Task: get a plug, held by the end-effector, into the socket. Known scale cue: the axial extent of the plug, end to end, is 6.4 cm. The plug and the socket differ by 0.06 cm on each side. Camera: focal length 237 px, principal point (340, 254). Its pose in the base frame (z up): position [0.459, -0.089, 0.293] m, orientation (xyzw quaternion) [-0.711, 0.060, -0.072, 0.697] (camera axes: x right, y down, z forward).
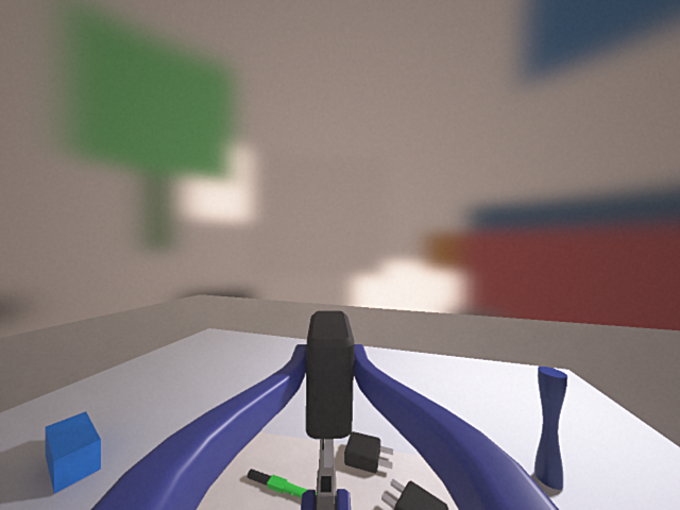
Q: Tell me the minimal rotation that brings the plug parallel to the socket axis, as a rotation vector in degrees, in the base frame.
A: [-2, 0, 0]

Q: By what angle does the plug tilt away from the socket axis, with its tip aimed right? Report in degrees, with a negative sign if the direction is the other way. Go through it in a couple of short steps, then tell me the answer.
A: Tip at (327, 442)
50 mm back along its center line: (329, 350)
If it were straight, that would be at (329, 348)
The difference has a component of 0.5 px right
At about 1.96 px/mm, that's 0.5 / 1.96 = 0.3 mm
Its tail end leans asin(0.3 / 50) = 0° that way
Answer: 0

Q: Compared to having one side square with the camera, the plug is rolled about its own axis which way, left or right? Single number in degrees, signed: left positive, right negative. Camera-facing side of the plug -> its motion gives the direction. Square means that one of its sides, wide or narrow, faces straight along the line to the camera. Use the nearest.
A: -1

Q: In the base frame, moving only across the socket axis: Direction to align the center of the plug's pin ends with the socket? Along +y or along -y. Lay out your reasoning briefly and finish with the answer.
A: Move right ≈ -0.7 mm, along [0.99, -0.14, 0.01]
Move farther from the camera ≈ -3.1 mm, along [0.14, 0.99, 0.03]
y: -0.7 × -0.14 + -3.1 × 0.99 = -3.0 mm
Answer: -y

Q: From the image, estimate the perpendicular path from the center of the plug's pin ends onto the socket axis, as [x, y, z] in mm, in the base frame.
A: [-1.1, -3.0, -0.1]

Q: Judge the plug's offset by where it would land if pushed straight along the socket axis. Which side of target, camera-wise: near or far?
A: Far.

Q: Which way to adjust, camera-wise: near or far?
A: Near.

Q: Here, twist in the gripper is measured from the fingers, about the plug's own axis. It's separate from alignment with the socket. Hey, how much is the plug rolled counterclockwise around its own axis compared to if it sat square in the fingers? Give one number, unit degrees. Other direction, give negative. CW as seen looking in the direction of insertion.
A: +1

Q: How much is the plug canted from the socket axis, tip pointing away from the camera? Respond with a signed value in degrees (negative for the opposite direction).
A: +2

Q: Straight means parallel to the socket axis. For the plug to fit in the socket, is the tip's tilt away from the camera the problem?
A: Yes

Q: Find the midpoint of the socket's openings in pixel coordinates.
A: (326, 462)

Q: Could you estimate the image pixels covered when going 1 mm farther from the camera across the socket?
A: 1.8

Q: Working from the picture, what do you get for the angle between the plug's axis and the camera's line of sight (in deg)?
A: 47

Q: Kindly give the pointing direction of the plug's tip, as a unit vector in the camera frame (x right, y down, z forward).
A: [-0.02, 1.00, 0.08]

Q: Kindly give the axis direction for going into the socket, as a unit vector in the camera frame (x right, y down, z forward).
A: [-0.01, 1.00, 0.05]

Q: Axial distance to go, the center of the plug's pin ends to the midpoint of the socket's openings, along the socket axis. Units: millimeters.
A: 8.0 mm

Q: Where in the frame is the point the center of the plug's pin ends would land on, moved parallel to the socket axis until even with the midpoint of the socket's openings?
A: (327, 456)

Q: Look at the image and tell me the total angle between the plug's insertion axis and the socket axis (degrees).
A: 2
